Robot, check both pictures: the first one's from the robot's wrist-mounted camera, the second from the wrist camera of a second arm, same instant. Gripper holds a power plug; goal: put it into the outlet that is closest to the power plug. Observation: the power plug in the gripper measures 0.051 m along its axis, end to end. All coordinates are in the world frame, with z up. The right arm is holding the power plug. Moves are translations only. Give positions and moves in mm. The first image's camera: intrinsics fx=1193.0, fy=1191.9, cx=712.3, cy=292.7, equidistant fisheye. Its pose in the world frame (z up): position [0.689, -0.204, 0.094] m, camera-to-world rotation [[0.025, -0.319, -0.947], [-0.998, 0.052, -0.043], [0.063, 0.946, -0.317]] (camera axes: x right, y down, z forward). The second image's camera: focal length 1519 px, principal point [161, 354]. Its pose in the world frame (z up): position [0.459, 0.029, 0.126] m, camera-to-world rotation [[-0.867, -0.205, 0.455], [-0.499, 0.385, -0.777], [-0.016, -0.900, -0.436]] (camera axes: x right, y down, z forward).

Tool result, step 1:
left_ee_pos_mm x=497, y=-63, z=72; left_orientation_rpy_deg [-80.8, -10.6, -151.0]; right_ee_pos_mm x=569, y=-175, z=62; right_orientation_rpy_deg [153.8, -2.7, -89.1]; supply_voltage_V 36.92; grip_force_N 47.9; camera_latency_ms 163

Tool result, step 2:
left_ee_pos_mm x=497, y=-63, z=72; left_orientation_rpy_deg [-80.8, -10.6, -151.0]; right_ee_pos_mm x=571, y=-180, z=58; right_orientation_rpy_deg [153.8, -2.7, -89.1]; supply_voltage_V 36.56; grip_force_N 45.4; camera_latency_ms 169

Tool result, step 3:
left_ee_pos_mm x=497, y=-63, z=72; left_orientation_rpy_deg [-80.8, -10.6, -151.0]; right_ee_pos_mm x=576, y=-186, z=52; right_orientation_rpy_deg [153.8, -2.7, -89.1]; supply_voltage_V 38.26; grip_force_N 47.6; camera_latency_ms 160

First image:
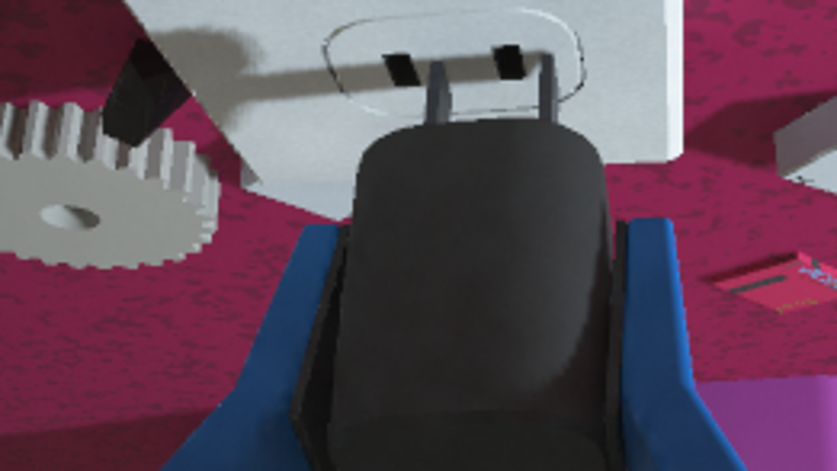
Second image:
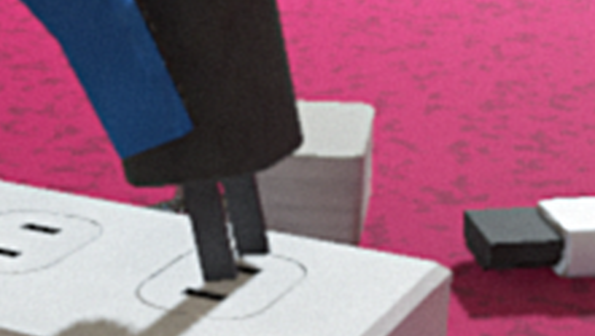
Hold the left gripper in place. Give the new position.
x=497, y=-63, z=72
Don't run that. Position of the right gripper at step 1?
x=569, y=-175, z=62
